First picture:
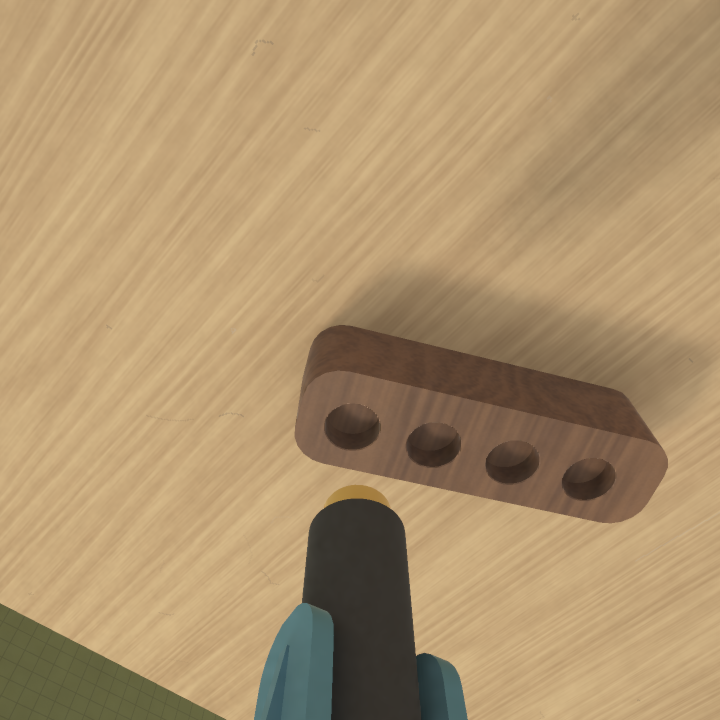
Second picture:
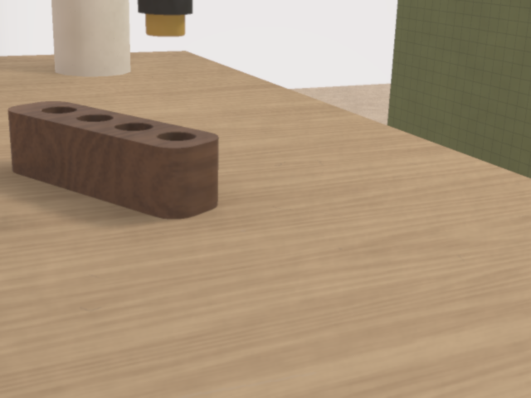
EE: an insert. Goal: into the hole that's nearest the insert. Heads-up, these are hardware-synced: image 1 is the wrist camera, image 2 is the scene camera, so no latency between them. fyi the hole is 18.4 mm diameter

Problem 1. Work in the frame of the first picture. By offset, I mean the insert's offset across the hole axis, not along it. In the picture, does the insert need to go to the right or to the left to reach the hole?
It needs to go to the left.

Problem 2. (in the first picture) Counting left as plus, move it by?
2 mm

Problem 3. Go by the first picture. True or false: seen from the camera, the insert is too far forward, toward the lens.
True

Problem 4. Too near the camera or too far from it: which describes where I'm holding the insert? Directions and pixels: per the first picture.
Too near the camera.
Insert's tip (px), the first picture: [357, 509]
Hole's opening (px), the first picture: [352, 427]
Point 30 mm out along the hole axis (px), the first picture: [351, 486]
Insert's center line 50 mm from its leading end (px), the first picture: [356, 683]
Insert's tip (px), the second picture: [165, 34]
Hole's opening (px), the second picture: [176, 136]
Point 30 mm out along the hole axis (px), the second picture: [176, 72]
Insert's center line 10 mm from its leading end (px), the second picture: [165, 11]
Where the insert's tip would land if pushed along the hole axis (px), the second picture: [166, 138]
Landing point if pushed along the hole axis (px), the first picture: [357, 411]

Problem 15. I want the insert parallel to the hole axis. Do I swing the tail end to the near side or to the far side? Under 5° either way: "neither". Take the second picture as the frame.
neither

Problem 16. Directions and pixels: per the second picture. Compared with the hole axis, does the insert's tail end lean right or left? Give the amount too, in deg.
0°
